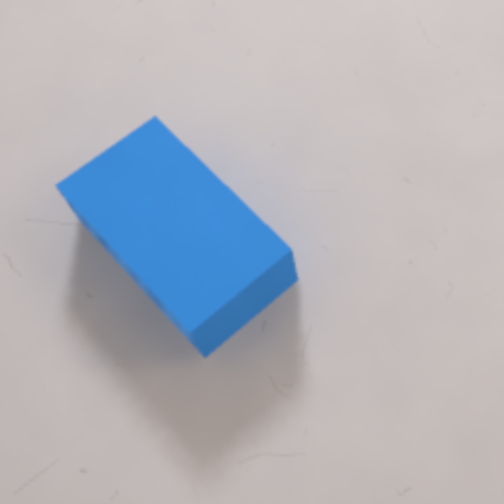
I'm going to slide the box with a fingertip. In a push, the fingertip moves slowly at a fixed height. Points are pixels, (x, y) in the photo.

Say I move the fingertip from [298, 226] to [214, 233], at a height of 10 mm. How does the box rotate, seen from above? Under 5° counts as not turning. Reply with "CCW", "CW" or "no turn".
CW
